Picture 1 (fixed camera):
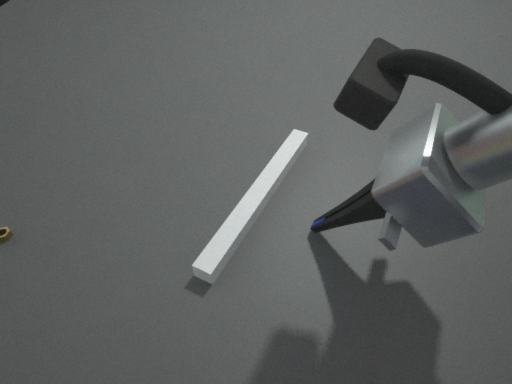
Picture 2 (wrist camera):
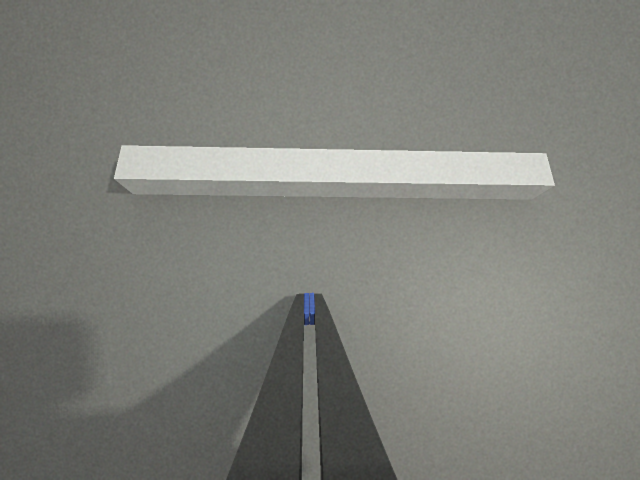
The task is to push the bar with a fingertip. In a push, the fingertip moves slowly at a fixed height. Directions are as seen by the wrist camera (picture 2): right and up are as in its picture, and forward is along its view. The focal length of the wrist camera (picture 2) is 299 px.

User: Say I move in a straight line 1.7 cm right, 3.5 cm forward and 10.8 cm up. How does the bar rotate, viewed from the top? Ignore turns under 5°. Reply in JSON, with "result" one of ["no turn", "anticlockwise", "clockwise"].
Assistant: {"result": "clockwise"}

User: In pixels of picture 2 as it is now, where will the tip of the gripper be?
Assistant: [339, 105]

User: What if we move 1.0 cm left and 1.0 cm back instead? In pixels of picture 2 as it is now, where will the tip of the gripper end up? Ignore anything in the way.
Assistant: [284, 302]

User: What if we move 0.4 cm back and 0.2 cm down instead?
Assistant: [308, 305]
